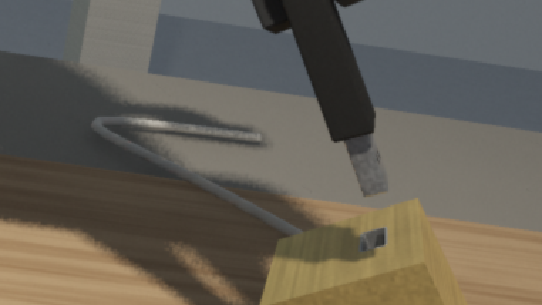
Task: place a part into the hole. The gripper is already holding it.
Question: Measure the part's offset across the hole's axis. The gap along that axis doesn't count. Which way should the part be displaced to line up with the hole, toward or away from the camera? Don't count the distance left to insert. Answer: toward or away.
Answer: away
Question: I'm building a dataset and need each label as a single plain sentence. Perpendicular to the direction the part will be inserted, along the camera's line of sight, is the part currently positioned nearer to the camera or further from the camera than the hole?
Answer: It is positioned nearer to the camera.
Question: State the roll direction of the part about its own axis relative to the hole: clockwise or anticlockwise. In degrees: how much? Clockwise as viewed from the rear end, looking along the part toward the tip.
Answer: 0 degrees
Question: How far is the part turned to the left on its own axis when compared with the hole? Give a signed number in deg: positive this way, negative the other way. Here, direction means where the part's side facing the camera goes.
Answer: 0
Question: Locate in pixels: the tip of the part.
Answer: x=376, y=187
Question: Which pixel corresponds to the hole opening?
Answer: x=373, y=239
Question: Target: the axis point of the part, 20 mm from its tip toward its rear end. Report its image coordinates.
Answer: x=341, y=90
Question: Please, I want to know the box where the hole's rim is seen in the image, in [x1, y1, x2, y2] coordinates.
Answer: [361, 227, 384, 251]
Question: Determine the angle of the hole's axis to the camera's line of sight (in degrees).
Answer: 74
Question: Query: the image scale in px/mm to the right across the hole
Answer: 5.0
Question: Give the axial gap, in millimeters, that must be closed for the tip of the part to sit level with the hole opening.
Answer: 13.9 mm
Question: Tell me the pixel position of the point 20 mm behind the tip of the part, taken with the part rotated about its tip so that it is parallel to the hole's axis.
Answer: x=332, y=93
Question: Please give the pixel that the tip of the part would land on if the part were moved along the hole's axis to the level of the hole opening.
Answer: x=407, y=253
